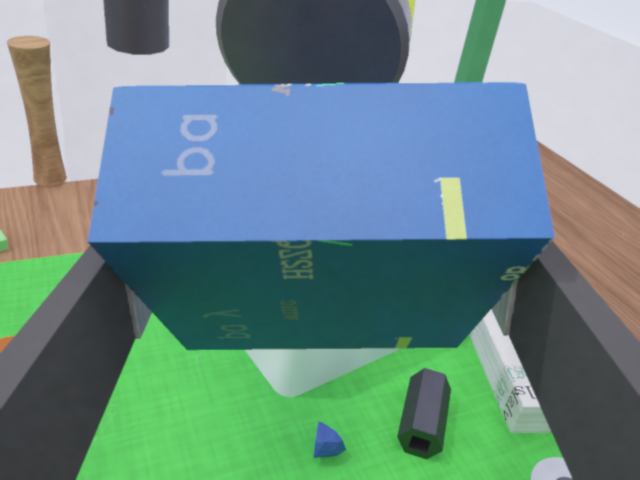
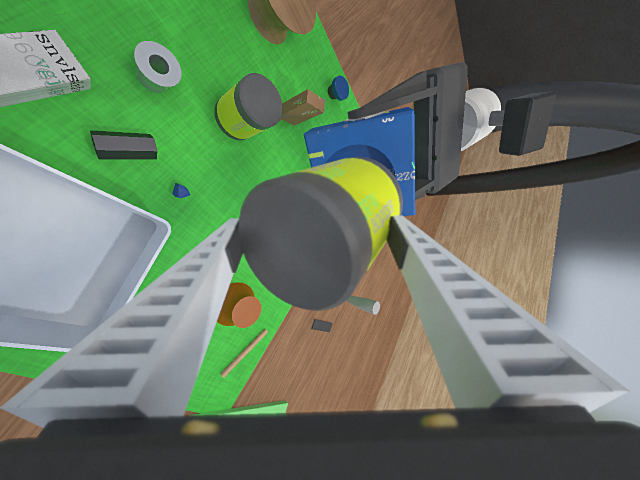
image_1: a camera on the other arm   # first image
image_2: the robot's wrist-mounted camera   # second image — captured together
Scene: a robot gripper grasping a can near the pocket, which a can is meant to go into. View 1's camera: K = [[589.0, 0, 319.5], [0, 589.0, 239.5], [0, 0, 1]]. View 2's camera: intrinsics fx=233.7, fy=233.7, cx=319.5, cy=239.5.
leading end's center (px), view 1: [309, 48]
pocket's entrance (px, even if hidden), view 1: [301, 189]
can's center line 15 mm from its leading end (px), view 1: [319, 18]
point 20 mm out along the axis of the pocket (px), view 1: [301, 118]
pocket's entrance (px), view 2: [356, 183]
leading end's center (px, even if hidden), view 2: [357, 202]
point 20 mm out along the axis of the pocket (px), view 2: [355, 194]
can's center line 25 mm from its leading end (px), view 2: [340, 215]
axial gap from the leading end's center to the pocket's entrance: 39.6 mm
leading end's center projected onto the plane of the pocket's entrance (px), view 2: [360, 180]
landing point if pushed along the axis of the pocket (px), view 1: [309, 183]
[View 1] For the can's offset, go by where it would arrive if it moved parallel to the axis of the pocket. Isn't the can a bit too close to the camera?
Yes
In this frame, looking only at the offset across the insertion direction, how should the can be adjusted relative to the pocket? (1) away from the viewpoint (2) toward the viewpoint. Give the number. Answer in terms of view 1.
1
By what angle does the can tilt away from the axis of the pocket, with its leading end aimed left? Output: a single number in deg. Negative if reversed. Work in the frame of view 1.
10
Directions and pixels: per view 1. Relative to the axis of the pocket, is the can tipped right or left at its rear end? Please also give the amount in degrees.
10° right
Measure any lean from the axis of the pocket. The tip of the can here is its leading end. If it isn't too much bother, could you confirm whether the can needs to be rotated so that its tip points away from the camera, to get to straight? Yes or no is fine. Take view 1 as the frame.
Yes
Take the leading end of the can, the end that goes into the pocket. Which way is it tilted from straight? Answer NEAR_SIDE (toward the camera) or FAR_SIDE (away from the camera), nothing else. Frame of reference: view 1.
NEAR_SIDE
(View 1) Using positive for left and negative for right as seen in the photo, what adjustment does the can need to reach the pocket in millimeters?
+1.9 mm
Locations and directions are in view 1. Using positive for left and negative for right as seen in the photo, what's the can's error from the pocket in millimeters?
-1.9 mm
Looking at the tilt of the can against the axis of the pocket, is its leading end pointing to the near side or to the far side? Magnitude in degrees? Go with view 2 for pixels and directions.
6° to the far side
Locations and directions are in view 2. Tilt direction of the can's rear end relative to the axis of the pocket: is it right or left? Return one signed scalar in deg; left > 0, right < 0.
18
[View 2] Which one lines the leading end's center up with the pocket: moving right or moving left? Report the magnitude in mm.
2.3 mm left
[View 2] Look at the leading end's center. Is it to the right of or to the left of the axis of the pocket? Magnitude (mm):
2.3 mm right
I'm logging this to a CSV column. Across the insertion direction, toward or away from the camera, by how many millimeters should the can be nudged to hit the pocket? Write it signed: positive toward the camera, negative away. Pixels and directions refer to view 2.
-2.7
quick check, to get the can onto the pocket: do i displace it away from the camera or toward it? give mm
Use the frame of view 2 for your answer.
away from the camera, 2.7 mm
